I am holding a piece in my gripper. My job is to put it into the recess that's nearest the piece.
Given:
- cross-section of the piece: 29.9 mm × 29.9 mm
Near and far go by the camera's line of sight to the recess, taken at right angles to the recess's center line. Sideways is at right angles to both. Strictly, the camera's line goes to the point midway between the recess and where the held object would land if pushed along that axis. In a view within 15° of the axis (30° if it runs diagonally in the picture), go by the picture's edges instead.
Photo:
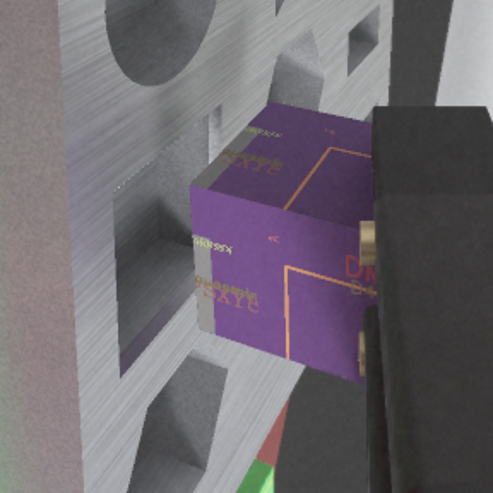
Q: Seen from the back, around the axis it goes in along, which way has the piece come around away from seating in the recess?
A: Counterclockwise
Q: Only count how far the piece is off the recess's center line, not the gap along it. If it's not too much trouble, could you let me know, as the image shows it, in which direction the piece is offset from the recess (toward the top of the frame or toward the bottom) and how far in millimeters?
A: Toward the top of the frame, 6 mm
